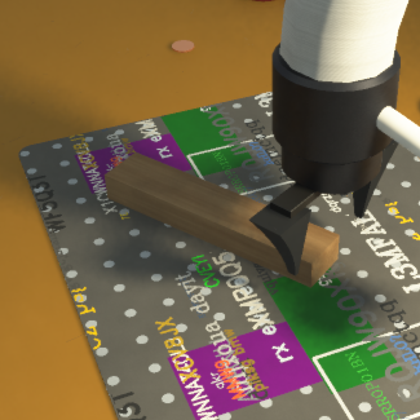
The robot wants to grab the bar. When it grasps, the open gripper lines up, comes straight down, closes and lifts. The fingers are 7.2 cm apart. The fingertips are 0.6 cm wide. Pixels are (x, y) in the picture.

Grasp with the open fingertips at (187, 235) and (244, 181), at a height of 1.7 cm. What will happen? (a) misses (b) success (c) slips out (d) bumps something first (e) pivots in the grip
b
